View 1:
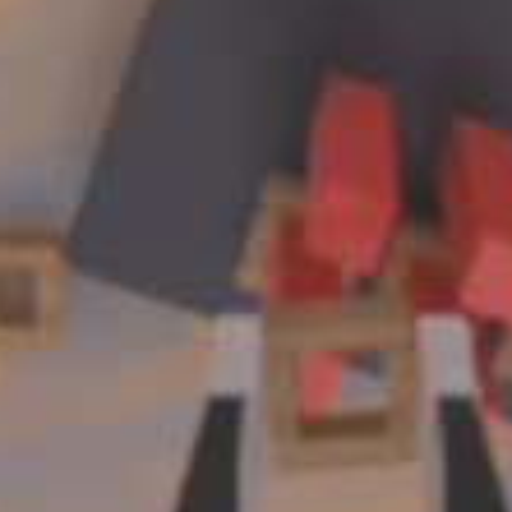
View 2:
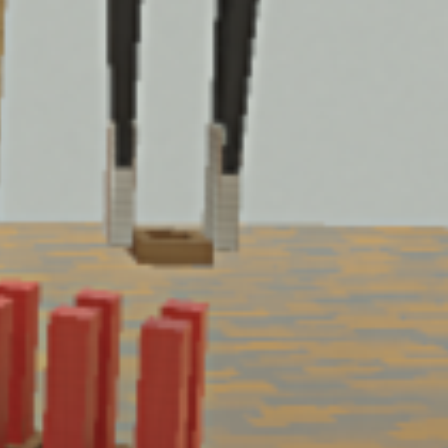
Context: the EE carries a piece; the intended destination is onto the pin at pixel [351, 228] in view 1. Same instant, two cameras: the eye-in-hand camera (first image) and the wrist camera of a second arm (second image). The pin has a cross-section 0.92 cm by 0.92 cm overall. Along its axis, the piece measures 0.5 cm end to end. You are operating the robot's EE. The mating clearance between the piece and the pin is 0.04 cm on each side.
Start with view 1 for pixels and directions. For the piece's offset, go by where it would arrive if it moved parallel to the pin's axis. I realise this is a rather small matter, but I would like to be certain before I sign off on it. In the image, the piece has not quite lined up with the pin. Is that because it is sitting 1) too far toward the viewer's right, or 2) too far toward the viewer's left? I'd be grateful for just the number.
2

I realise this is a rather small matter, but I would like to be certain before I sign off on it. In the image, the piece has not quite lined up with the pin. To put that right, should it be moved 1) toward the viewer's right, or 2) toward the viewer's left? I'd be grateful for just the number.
1

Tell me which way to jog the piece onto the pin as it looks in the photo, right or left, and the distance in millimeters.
Right, 1 millimeter

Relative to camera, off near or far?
Far

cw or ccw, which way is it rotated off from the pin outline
ccw

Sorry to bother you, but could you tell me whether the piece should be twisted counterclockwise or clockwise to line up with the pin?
Clockwise

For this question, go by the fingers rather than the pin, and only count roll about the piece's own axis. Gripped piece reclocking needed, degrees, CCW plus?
-4°
